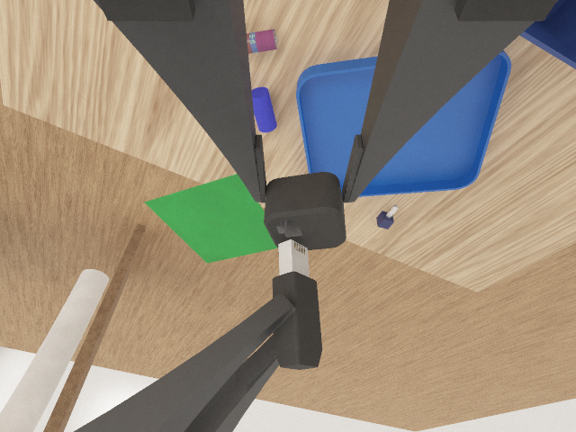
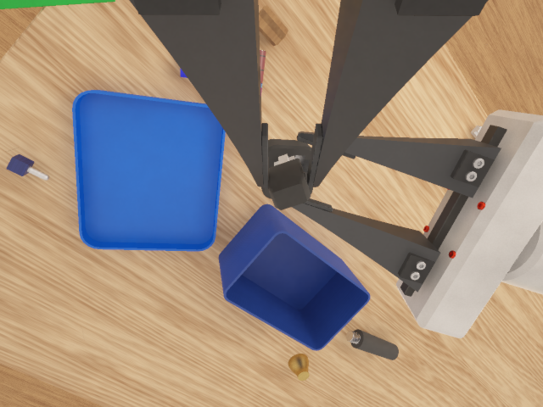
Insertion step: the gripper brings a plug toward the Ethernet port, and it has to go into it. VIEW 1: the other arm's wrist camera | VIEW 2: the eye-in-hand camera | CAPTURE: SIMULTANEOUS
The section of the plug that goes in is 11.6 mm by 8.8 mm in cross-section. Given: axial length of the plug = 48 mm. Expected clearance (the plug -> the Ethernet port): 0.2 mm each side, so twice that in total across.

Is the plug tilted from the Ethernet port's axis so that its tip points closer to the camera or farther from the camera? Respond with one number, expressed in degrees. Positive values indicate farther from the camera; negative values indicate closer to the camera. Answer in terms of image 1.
-6
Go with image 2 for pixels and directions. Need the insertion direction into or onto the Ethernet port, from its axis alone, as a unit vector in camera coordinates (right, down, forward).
[-0.11, -0.36, 0.93]
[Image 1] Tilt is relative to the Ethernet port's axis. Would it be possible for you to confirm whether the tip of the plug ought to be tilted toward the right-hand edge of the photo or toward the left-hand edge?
It ought to be tilted toward the right-hand edge.
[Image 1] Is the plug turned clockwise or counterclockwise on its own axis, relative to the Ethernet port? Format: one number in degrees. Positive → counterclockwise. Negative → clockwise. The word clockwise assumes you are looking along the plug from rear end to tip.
24
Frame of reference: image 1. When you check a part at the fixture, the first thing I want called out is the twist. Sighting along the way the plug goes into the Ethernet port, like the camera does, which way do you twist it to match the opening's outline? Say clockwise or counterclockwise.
clockwise
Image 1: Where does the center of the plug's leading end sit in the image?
(293, 245)
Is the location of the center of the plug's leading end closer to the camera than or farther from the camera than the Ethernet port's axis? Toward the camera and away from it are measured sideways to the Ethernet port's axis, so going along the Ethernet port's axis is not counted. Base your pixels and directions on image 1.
Farther
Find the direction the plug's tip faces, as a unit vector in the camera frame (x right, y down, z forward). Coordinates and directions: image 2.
[0.00, -0.39, 0.92]
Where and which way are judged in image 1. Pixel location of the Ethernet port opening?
(291, 228)
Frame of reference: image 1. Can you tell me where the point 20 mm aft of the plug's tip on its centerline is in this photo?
(295, 291)
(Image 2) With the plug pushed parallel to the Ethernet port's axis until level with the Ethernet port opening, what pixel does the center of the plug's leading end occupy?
(285, 163)
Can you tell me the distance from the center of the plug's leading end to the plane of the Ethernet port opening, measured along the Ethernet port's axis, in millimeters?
3.1
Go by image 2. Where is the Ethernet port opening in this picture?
(299, 165)
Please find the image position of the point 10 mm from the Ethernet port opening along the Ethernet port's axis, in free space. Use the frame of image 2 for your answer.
(302, 170)
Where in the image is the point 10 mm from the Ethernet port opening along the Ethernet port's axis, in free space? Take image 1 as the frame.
(290, 249)
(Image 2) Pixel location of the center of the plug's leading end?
(285, 164)
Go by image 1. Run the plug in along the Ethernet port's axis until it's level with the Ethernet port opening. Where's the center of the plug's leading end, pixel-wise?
(293, 239)
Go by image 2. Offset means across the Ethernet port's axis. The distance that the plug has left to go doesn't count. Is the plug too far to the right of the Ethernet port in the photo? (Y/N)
N
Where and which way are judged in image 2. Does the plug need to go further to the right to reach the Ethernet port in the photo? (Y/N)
Y
